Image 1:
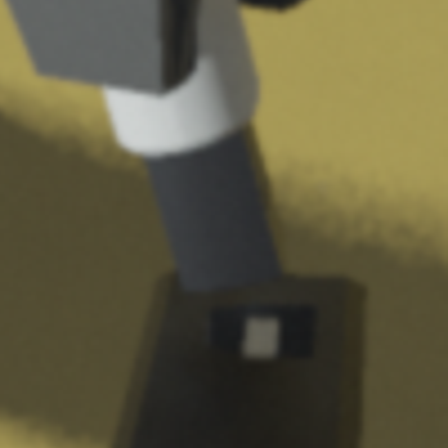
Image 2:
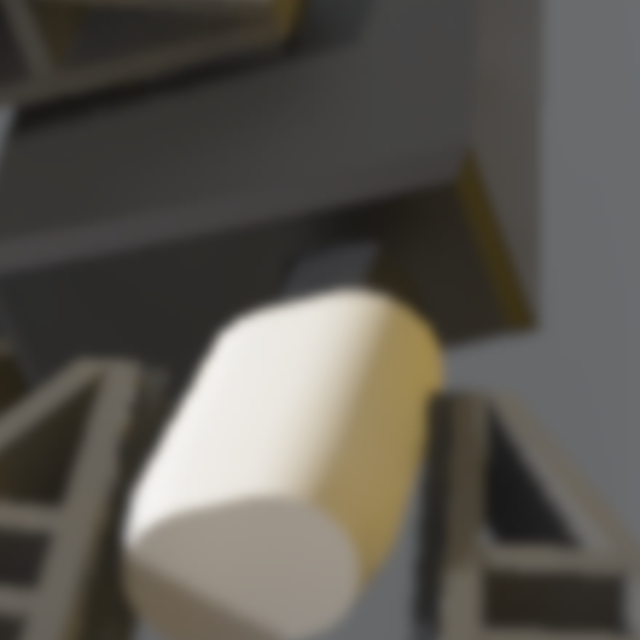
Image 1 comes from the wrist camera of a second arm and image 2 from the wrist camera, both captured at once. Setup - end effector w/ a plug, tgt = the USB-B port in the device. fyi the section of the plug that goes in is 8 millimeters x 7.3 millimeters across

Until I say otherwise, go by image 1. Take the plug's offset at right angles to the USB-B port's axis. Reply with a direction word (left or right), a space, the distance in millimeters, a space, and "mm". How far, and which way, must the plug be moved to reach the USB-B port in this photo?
right 1.9 mm

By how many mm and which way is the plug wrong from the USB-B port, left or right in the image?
1.9 mm left

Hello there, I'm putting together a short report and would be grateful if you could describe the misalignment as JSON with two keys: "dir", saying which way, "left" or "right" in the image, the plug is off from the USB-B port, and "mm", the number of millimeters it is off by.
{"dir": "left", "mm": 1.9}

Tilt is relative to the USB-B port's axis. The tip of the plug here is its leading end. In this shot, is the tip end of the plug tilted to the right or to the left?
It's tilted to the right.

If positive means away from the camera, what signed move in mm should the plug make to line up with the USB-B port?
-1.9 mm

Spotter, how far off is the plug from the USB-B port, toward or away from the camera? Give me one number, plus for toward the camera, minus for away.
-1.9 mm
